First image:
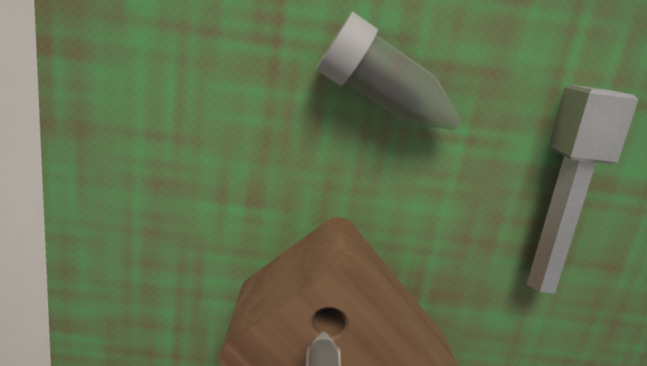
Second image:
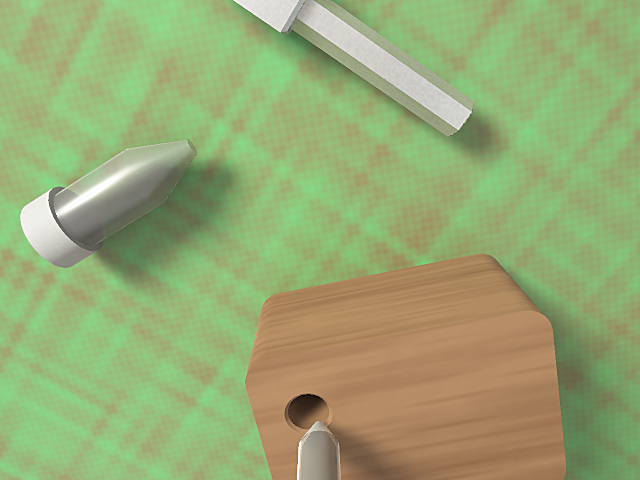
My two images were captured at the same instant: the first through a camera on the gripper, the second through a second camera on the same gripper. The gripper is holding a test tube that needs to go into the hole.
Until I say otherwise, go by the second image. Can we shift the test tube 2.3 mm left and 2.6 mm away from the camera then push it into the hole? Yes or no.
No. That move goes the wrong way. Shift the test tube 2.3 mm left and 2.6 mm toward the camera. Then guide it straight in.
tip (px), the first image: (323,334)
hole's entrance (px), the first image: (328,324)
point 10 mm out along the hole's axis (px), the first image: (329,349)
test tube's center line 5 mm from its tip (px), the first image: (323,347)
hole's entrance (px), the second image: (308,414)
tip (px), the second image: (319,425)
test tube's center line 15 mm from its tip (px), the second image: (318,474)
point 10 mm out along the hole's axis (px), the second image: (307,444)
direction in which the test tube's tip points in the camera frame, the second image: [0.00, -0.31, 0.95]
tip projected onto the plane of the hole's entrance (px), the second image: (319,424)
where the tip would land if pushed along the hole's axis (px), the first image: (323,334)
